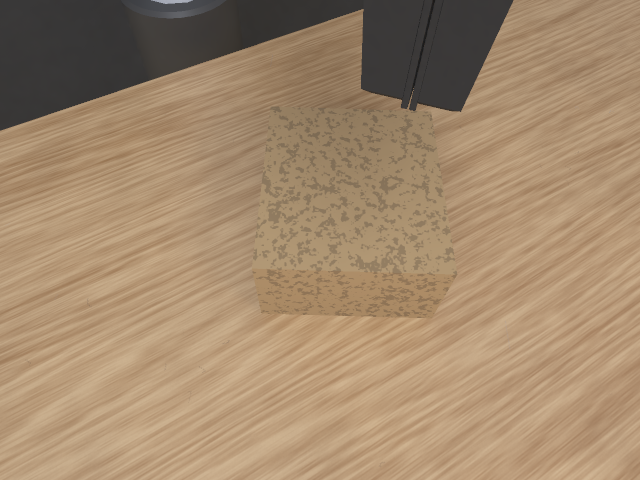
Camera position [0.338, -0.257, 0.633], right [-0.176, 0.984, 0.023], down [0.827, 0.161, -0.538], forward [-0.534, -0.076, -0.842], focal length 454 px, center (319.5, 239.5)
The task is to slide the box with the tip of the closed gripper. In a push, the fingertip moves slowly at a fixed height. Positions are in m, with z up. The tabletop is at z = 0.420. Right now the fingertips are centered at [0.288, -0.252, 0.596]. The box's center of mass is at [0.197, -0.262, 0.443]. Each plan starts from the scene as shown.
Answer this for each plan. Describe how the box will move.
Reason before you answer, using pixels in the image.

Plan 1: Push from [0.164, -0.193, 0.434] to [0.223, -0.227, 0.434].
Center of mass: [348, 209]
Path: [478, 192] to [409, 272]
Looking along the push, its line passes 0.043 m left of the center of mass.
Pushing on the left turns it clockwise.
Answer: It slides, and turns clockwise by about 20° (seen from above).

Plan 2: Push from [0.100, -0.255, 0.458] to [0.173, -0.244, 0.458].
Center of mass: [348, 209]
Path: [385, 69] to [393, 160]
Looking along the push, its line passes 0.022 m left of the center of mass.
Pushing on the left turns it clockwise.
Answer: It slides, and turns clockwise by about 15° (seen from above).

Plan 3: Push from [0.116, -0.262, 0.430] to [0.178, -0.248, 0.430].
Center of mass: [348, 209]
Path: [365, 121] to [377, 200]
Looking along the push, its line passes 0.019 m left of the center of mass.
Pushing on the left turns it clockwise.
Answer: It slides, and turns clockwise by about 20° (seen from above).
